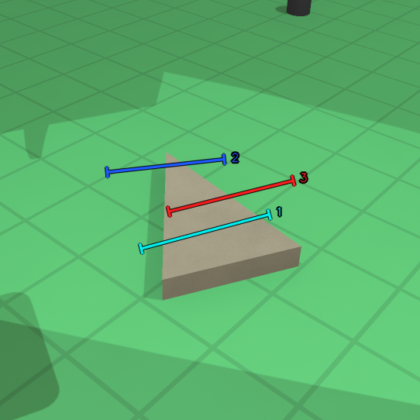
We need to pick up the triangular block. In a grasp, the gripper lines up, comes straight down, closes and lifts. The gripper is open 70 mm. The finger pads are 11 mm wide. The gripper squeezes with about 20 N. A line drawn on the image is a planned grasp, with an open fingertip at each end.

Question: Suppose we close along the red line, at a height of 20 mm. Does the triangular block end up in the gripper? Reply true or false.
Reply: false
